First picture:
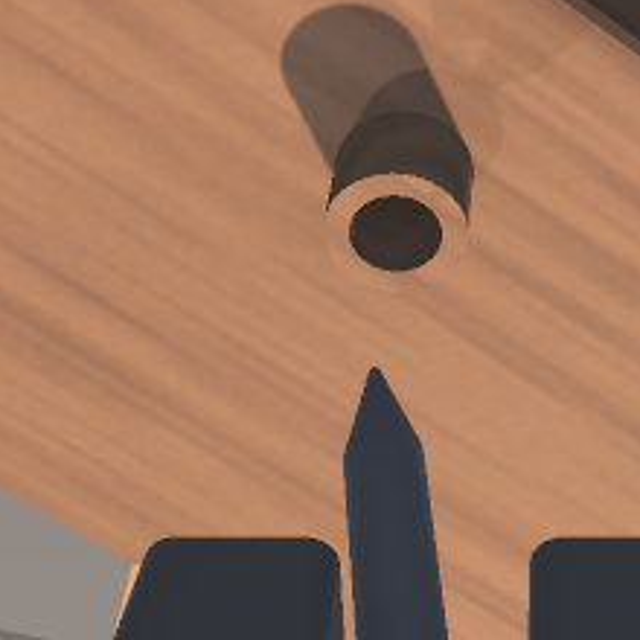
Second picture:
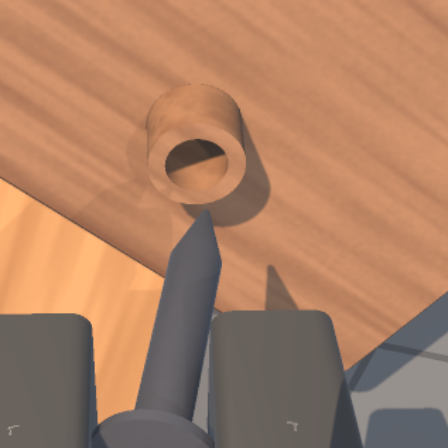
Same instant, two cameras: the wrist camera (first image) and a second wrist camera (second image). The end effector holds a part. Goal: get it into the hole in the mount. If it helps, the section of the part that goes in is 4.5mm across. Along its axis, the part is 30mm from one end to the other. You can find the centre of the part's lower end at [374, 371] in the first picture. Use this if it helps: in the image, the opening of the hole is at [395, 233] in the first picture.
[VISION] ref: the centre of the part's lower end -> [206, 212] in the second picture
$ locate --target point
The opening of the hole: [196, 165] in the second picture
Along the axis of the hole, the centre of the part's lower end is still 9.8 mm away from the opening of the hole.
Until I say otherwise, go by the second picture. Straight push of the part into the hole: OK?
Not yet. Swing the part's rear end 10° right, pivoting on its tip. Move the part 0.6 mm left and 2.1 mm farther from the camera. Then guide it straight in.
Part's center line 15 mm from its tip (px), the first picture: [396, 580]
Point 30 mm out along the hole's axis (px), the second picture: [210, 395]
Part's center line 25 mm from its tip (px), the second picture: [162, 419]
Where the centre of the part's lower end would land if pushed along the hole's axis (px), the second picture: [201, 146]
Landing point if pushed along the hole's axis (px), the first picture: [390, 261]
